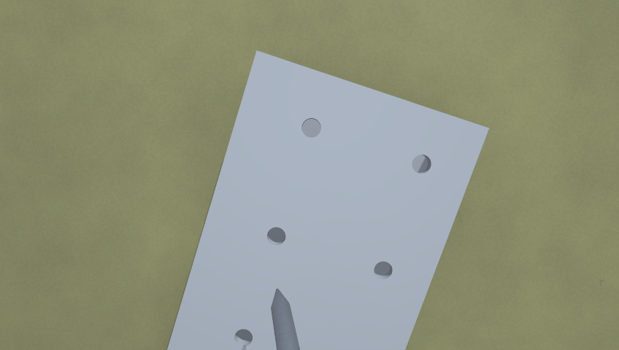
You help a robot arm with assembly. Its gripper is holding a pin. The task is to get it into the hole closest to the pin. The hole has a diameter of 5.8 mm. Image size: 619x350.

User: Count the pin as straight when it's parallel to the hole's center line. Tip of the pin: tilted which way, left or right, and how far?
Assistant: 15° to the left
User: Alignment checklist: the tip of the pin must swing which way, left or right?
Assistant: right
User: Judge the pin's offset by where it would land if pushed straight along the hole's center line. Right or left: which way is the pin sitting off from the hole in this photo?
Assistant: right
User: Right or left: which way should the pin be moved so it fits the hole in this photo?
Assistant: left
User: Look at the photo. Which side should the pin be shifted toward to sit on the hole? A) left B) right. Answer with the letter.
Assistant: A
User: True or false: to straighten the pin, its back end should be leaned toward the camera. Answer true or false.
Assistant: true
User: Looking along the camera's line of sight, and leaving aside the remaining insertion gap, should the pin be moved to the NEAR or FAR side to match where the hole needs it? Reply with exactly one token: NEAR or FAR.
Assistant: NEAR
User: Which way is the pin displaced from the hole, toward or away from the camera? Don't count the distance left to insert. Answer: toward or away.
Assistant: away
